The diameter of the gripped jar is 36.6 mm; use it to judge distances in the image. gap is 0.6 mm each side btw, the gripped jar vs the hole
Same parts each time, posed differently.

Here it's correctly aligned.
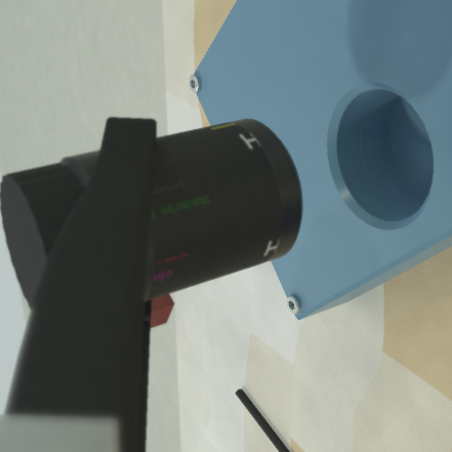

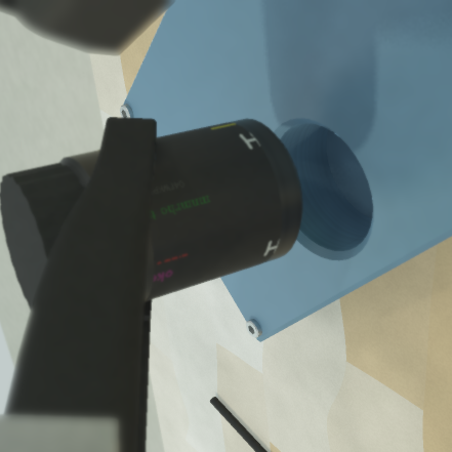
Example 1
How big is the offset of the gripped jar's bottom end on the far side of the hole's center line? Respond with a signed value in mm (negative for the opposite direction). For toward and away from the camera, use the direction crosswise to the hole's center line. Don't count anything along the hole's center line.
-5.6
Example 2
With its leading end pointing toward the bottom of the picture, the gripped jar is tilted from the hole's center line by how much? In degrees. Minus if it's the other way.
8
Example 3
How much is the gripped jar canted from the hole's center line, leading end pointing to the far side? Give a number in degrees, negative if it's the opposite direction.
-2
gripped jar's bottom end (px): [263, 188]
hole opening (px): [314, 191]
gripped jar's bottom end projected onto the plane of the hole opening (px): [316, 163]
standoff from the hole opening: 19.0 mm

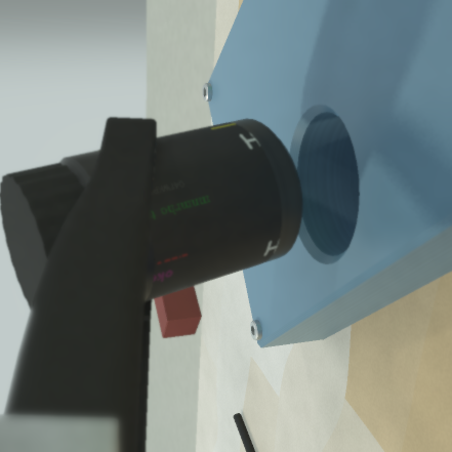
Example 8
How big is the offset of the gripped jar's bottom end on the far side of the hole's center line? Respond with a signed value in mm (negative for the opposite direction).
0.2
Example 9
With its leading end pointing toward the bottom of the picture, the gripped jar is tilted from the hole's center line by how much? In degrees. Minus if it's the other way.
-9
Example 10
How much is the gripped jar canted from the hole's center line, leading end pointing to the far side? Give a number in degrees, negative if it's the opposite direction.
12
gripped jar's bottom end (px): [263, 188]
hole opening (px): [319, 185]
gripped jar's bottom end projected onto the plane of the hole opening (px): [319, 183]
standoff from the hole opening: 15.8 mm

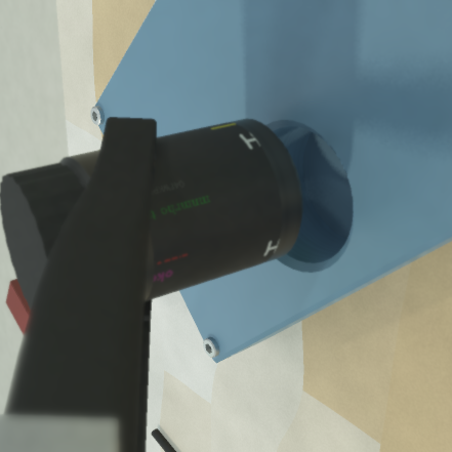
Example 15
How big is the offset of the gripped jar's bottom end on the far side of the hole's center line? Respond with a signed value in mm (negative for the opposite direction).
-1.6
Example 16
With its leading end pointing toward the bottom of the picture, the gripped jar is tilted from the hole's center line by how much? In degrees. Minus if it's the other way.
2
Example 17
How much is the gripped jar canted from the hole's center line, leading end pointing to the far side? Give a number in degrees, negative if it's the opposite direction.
-8
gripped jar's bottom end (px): [263, 188]
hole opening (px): [292, 198]
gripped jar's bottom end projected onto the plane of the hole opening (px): [290, 179]
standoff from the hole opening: 10.1 mm

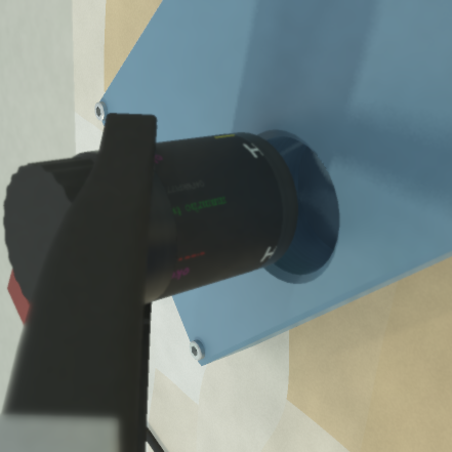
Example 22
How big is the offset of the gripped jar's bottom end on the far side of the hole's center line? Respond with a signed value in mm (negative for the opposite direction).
5.2
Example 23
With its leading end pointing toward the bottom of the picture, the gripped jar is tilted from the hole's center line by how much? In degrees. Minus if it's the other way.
1
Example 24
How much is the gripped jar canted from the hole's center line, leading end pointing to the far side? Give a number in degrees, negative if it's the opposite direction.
7
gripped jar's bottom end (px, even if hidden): [250, 200]
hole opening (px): [281, 208]
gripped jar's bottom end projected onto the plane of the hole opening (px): [266, 196]
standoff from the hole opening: 5.5 mm

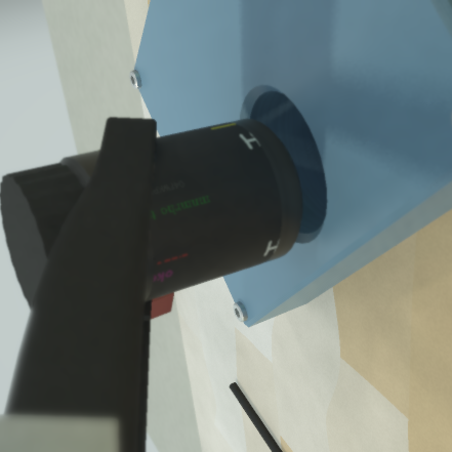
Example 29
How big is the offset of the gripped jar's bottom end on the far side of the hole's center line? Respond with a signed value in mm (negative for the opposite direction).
2.9
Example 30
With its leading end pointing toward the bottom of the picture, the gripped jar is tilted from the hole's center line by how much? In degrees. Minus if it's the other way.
4
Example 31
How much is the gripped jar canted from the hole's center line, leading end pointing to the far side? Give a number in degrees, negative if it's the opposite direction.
8
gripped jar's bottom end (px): [263, 188]
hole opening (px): [279, 166]
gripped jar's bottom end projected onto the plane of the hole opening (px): [279, 182]
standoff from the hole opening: 4.9 mm
